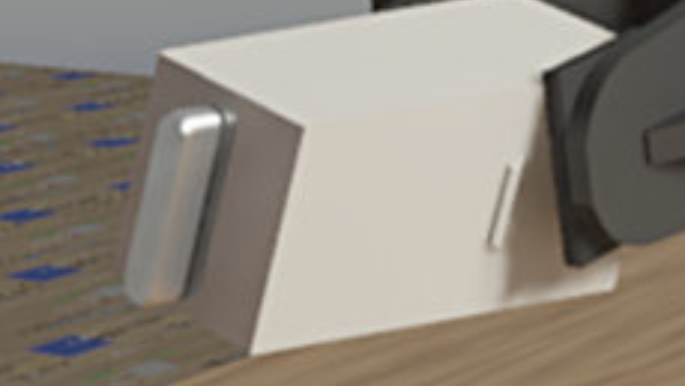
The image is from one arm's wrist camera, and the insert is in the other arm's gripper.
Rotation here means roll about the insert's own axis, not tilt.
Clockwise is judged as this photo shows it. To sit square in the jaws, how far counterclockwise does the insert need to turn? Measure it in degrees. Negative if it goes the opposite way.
+16
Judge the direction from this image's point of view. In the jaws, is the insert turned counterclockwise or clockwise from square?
clockwise
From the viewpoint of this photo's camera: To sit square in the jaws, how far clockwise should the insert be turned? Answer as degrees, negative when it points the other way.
-16
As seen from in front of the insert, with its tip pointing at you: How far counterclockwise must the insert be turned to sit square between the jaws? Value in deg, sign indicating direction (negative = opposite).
+16
